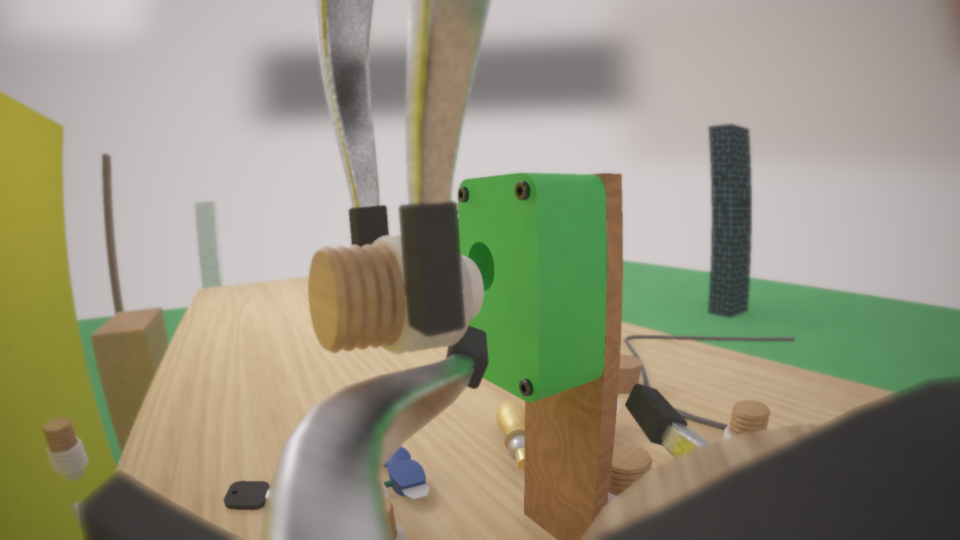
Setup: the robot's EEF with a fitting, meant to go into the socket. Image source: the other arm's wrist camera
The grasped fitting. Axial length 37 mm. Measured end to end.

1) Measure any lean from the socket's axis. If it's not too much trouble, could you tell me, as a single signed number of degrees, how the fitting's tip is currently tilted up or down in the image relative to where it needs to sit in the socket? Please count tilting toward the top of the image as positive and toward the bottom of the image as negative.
-3.1°
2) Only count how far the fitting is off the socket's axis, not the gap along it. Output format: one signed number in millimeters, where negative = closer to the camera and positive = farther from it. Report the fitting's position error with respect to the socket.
-34
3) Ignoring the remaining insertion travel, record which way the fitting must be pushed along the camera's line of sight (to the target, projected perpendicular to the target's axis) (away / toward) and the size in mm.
Away, 34 mm
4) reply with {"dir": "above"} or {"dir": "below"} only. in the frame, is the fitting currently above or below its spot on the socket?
{"dir": "below"}
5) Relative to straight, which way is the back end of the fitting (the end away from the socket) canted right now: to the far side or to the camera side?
Camera side
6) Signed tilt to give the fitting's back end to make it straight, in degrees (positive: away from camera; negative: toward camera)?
+5.4°
